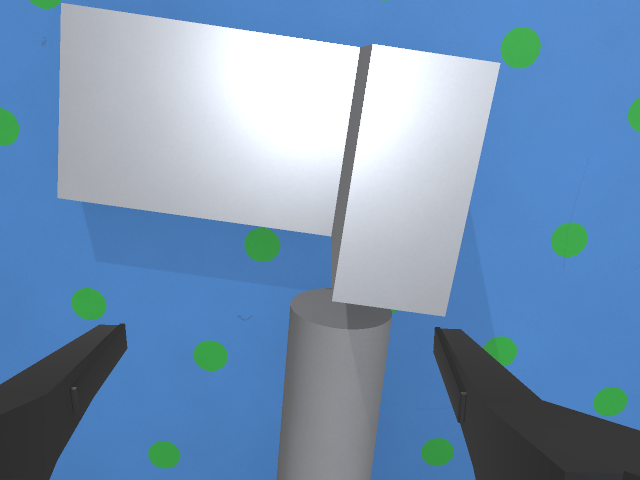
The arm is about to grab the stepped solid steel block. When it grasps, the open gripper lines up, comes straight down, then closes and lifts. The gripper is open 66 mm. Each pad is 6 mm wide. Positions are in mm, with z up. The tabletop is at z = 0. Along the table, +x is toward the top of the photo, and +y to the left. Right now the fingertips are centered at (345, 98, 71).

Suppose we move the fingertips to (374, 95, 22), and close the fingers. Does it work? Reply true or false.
false

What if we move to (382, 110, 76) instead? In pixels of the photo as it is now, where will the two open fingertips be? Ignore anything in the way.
(39, 171) and (387, 174)

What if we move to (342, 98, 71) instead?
(127, 347) and (433, 351)
